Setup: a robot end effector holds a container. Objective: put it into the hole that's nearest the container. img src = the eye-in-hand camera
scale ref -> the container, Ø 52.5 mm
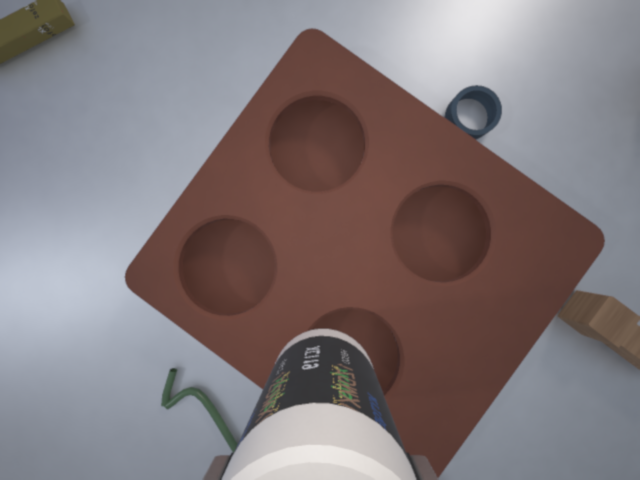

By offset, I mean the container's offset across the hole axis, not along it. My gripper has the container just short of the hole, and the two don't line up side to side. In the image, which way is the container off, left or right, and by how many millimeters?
Left, 16.7 mm
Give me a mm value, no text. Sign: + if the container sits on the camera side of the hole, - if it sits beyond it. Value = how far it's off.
2.1
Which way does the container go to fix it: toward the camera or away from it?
Away from the camera, 2.1 mm.
